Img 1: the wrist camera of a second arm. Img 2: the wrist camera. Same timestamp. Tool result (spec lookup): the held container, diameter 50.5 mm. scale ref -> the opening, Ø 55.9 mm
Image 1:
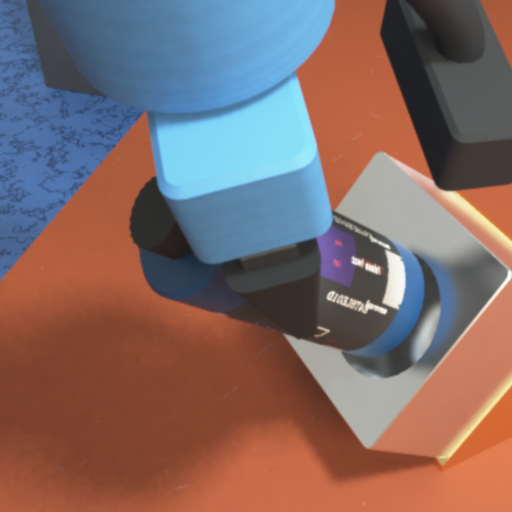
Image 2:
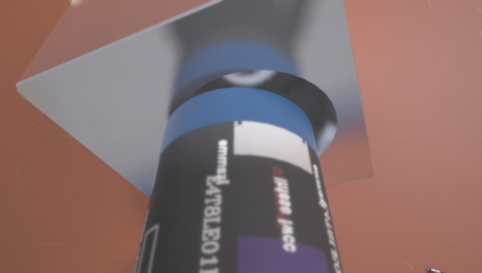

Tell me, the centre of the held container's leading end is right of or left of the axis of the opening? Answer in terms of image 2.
left

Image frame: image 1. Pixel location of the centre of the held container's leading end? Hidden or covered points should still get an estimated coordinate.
x=377, y=299

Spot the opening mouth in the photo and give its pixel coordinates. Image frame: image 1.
x=385, y=312

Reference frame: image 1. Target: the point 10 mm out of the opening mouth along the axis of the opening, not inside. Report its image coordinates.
x=370, y=307

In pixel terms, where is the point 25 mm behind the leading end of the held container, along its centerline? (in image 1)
x=339, y=284

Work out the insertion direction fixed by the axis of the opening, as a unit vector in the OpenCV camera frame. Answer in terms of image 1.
[0.63, 0.22, 0.74]

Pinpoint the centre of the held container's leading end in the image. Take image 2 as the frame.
x=238, y=140

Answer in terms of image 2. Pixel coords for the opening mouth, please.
x=256, y=134

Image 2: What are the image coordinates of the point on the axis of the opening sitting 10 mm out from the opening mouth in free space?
x=257, y=156

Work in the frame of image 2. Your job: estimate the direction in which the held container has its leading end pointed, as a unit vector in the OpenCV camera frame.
[0.00, -0.74, 0.68]

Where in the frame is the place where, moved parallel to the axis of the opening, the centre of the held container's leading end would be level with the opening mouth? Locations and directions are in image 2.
x=238, y=134

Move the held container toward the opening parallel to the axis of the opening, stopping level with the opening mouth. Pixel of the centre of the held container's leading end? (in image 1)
x=381, y=300

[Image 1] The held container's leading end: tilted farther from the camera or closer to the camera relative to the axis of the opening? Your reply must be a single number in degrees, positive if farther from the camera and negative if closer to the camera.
+1

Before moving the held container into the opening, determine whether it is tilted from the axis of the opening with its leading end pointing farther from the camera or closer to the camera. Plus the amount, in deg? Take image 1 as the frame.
1 degree farther
